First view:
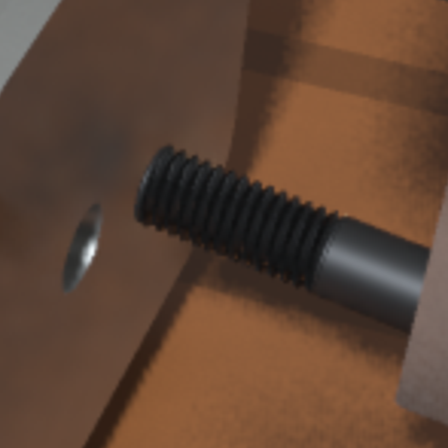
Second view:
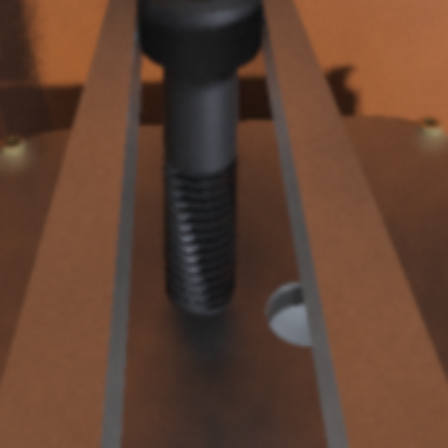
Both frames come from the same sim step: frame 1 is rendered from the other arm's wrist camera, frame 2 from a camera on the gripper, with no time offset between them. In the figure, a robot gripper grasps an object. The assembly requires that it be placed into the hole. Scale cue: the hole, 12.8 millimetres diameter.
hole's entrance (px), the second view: (305,313)
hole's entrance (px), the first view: (82,248)
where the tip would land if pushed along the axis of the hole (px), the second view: (201,302)
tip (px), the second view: (200,288)
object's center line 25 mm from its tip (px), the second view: (200,160)
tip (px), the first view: (151,183)
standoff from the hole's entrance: 2.8 mm

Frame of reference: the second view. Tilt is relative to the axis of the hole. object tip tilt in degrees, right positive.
-2.8
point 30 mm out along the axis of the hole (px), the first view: (290,325)
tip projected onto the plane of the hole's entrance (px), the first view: (133,176)

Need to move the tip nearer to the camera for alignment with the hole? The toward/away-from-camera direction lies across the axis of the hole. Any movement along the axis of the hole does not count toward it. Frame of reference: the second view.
yes

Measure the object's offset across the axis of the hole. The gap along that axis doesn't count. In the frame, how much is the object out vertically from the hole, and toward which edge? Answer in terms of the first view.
11.5 mm, toward the top edge

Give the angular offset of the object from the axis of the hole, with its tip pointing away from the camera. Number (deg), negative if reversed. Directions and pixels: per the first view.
+1.7

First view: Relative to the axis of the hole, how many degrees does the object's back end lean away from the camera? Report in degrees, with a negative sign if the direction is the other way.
-1.7

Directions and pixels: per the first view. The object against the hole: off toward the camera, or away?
away
